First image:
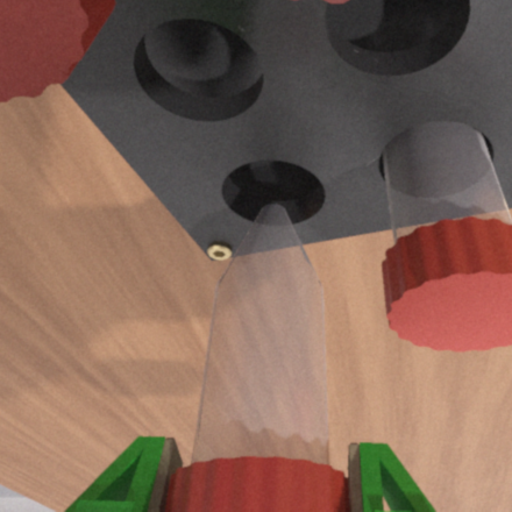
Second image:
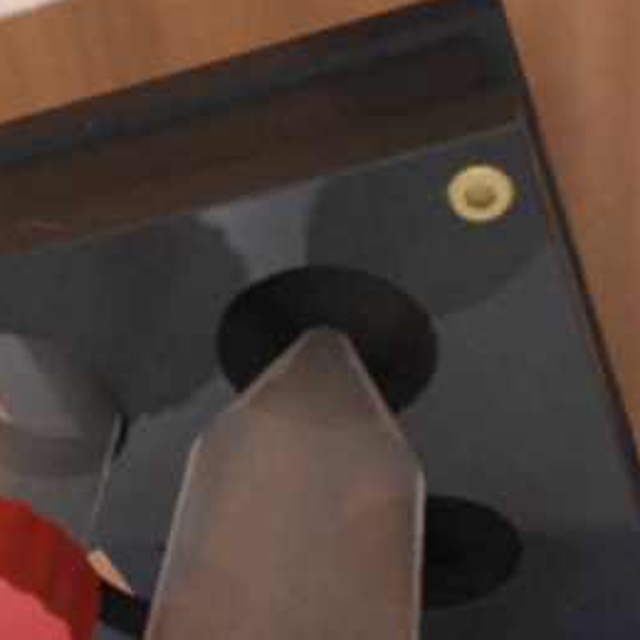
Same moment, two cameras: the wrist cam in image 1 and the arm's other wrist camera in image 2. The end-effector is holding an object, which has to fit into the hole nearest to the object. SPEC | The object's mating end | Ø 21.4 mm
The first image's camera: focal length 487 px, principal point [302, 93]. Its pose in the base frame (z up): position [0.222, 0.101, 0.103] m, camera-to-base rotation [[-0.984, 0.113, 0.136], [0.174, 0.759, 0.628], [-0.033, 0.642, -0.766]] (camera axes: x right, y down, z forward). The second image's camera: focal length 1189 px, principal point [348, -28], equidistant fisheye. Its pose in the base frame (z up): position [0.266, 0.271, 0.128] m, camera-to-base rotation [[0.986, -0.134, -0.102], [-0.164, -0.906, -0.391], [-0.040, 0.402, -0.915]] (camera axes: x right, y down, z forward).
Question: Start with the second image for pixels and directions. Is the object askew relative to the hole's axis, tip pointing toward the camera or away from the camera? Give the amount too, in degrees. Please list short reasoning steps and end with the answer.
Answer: If it were straight, the object would be seen about 42° from end-on
It's seen about 42° from end-on
Its back end leans 42 - 42 = 0°
So: 0°
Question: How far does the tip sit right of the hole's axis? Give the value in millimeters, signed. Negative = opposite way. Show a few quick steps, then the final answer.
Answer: Tip at [324, 346], hole at [326, 352]
Gap along the axis ≈ 2.3 mm
Pushed straight in, it lands at [325, 332]
Its miss has a component of 2.6 px left
Scale that way ≈ 9.53 px/mm
Offset = 2.6 / 9.53 = 0.3 mm
So: -0.3
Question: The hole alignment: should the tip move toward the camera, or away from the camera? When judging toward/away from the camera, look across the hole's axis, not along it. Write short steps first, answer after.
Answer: The second image: tip at [324, 346], hole at [326, 352]
The first image: tip at [273, 211], hole at [273, 195]
Let g be the gap along the axis, d the offset away from the second image's camera, and s the offset to the right in the second image
s ≈ -0.3 mm
In the second image it looks -0.6 mm out along the axis: 0.67 g + 0.74 d = -0.6
In the first image it looks 3.5 mm out along the axis: 0.79 g - 0.61 d + 0.02 s = 3.5
Solving: g = 2.2 mm, d = -2.8 mm
So: away
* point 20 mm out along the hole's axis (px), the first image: [265, 276]
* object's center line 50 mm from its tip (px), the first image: [259, 488]
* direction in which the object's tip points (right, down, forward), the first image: [0.00, -0.65, 0.76]
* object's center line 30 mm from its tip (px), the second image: [292, 574]
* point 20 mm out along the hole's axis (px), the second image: [315, 492]
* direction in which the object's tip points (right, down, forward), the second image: [0.08, -0.39, 0.92]
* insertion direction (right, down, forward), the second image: [0.04, -0.40, 0.91]
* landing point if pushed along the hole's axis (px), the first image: [274, 202]
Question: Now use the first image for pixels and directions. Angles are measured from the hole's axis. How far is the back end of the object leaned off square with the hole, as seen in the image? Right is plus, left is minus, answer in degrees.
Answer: 2°
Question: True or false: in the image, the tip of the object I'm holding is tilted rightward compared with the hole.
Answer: False
